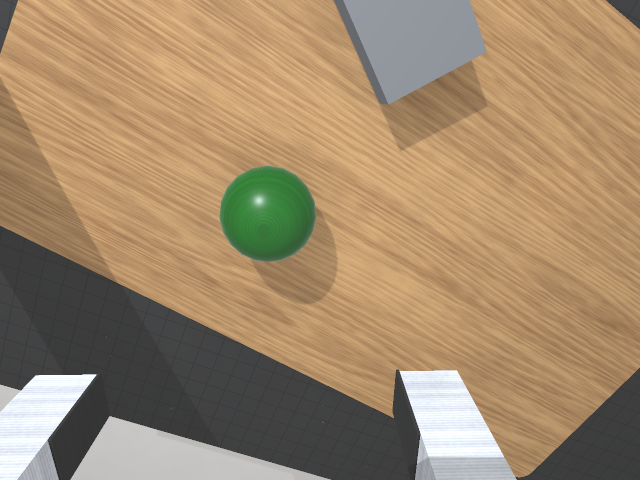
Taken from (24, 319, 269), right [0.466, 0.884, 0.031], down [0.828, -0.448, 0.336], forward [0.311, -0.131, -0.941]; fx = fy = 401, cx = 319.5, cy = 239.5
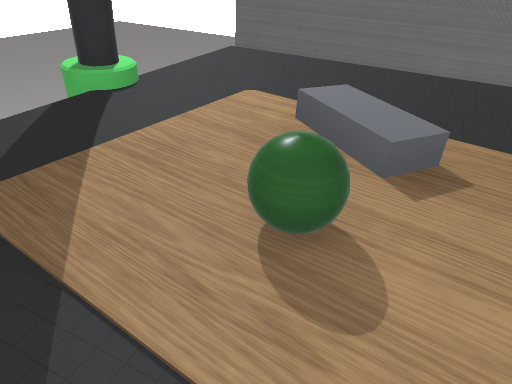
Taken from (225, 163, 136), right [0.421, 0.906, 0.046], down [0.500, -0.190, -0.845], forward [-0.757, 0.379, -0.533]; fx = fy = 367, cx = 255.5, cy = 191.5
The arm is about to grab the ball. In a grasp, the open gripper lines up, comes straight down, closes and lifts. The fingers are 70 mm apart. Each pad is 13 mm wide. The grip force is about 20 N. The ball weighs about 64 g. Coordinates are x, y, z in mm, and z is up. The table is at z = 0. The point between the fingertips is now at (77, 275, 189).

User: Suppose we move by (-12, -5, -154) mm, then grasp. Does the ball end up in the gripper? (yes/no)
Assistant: yes

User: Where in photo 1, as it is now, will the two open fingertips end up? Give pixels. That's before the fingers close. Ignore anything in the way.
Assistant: (207, 202) and (325, 202)

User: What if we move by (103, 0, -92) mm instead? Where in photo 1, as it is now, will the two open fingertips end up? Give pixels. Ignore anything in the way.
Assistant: (308, 411) and (437, 409)

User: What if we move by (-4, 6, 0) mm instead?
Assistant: (117, 372) and (410, 368)

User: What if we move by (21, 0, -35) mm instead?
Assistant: (193, 366) and (398, 364)

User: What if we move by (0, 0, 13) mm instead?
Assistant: (77, 437) and (406, 431)
